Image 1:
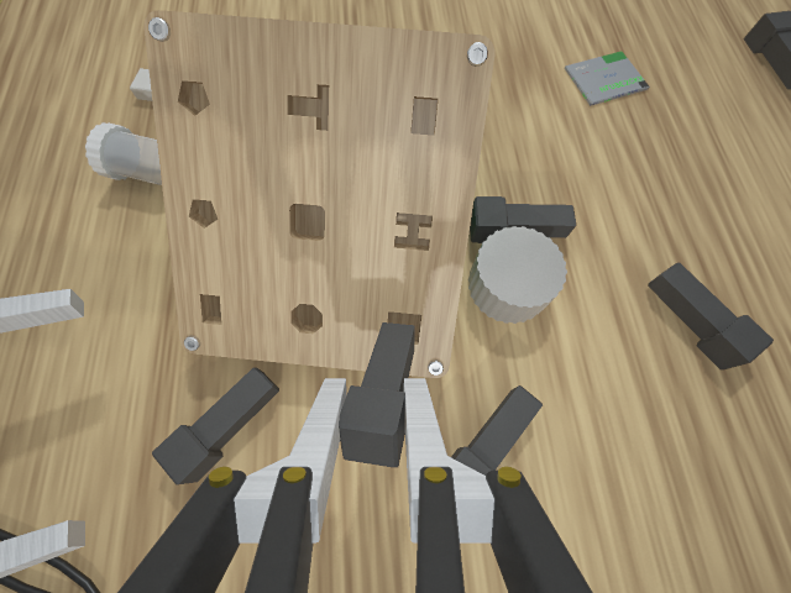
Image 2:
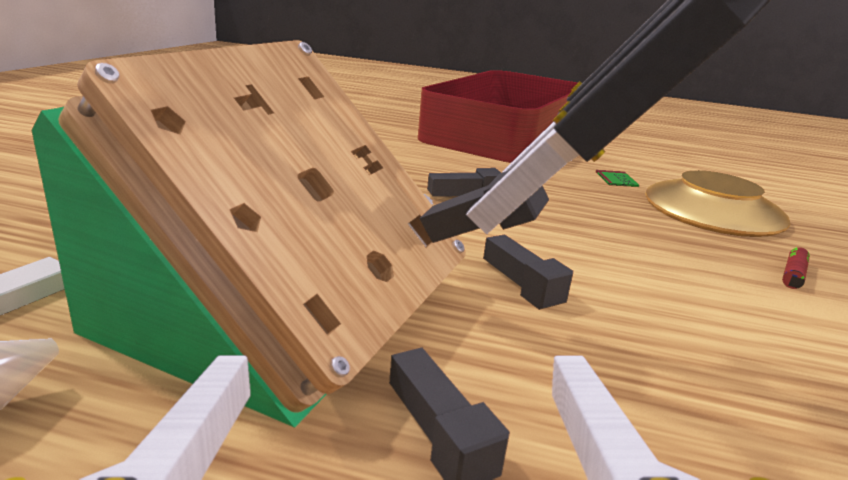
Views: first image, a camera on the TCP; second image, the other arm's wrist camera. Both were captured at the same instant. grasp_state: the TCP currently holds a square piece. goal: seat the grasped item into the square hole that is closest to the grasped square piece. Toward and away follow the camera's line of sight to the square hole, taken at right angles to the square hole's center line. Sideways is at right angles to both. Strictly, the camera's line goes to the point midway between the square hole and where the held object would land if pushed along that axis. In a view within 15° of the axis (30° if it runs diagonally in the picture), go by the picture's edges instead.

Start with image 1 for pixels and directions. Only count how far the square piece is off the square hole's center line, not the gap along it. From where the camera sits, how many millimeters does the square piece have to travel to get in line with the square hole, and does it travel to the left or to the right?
1.4 mm, to the right
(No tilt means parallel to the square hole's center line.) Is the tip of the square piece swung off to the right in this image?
Yes.
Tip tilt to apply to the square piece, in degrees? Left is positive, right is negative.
+7°
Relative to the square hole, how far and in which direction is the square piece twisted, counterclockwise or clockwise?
It's twisted 5° counterclockwise.
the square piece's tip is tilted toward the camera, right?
yes
